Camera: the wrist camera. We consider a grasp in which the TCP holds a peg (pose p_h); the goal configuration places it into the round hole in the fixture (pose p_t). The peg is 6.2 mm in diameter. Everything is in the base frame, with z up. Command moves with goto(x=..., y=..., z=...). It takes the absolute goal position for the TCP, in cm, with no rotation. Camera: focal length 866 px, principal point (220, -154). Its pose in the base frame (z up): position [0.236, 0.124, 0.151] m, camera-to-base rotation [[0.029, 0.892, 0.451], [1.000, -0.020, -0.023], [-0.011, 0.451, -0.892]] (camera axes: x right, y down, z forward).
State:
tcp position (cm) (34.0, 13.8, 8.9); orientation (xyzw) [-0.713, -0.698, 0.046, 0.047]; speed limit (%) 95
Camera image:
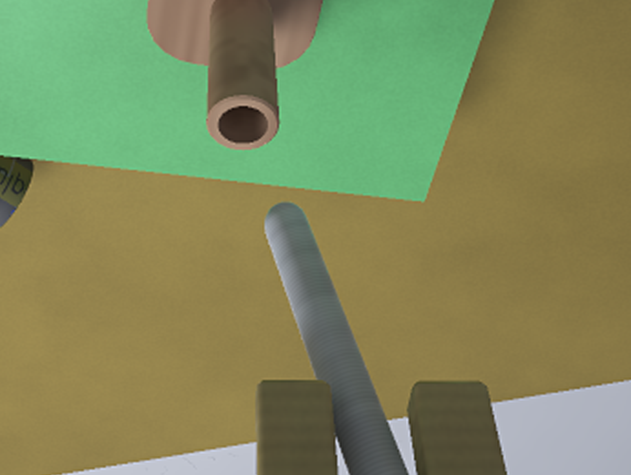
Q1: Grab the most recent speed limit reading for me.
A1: 95%
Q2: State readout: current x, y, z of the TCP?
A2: (34.0, 13.8, 8.9)
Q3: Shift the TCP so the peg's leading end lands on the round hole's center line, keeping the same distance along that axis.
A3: goto(x=33.4, y=13.3, z=8.9)
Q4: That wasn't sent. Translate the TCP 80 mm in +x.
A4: goto(x=42.0, y=13.8, z=8.9)
